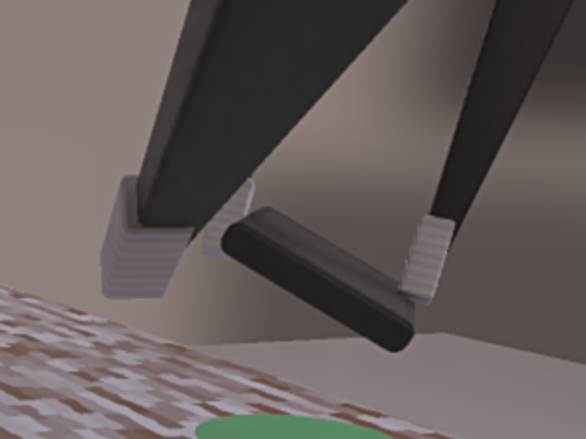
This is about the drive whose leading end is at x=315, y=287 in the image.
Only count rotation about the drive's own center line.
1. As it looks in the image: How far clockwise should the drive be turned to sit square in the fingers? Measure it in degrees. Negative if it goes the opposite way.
-18
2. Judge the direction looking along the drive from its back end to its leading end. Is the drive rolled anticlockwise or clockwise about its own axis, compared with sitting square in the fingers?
Anticlockwise
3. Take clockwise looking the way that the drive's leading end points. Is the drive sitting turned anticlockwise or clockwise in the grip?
Anticlockwise
